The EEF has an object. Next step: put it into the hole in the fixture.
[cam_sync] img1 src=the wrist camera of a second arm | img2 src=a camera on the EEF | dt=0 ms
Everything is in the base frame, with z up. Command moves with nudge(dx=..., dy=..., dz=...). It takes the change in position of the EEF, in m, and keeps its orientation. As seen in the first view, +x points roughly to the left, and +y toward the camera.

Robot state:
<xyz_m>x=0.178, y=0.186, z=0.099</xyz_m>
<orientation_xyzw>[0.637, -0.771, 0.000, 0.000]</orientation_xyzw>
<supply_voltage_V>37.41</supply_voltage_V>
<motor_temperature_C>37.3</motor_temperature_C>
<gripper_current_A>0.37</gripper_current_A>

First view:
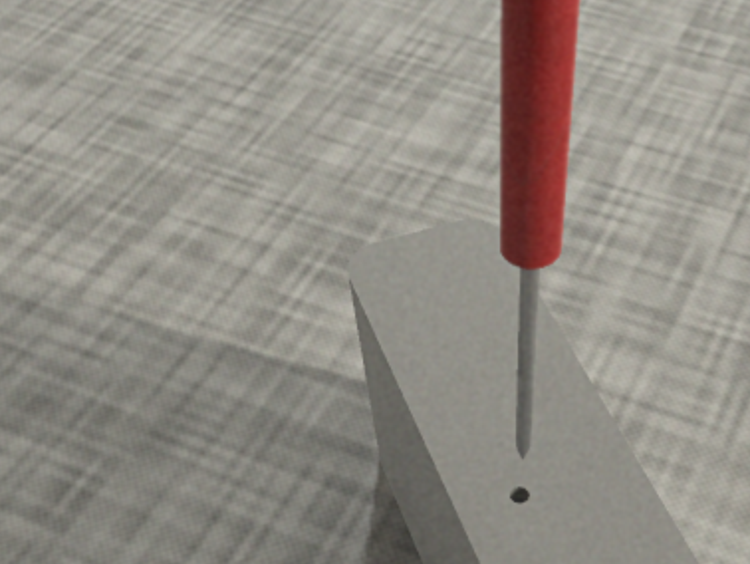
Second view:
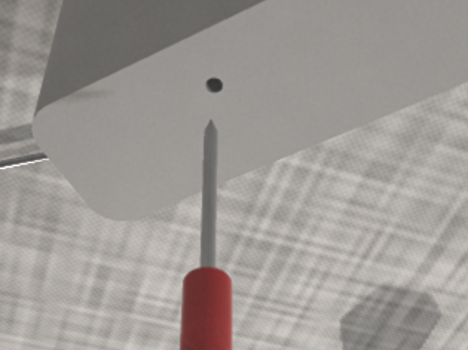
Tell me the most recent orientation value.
[0.637, -0.771, 0.000, 0.000]
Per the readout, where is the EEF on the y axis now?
0.186 m
